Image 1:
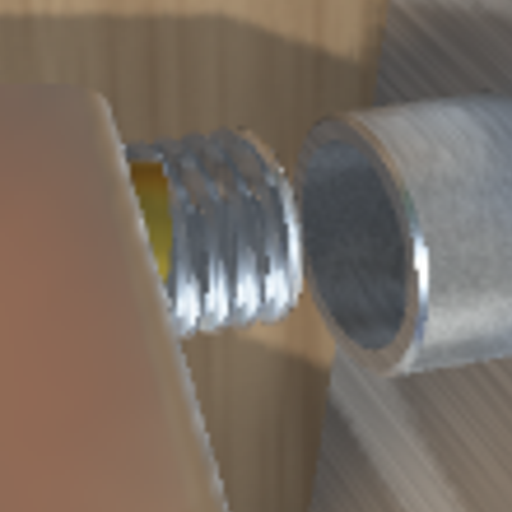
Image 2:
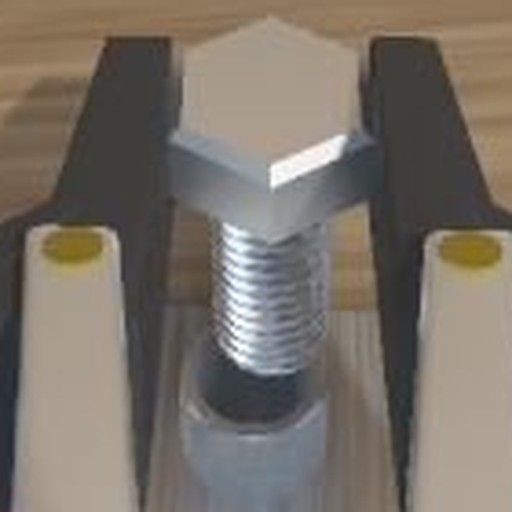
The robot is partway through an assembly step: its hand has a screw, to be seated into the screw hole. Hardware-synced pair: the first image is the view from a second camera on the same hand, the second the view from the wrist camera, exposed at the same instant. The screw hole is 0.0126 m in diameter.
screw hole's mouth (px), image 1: (352, 244)
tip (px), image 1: (260, 223)
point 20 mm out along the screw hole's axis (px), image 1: (50, 291)
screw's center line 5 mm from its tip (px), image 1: (185, 235)
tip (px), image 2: (271, 328)
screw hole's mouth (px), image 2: (253, 371)
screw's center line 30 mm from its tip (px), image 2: (270, 128)
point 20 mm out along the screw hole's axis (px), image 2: (251, 247)
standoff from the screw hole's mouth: 0.006 m
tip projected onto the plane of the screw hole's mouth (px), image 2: (271, 364)
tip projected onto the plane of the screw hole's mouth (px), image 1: (349, 210)
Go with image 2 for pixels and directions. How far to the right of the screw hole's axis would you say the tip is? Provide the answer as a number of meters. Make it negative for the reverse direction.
0.002
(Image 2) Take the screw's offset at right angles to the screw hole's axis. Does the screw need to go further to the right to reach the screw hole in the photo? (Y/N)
N
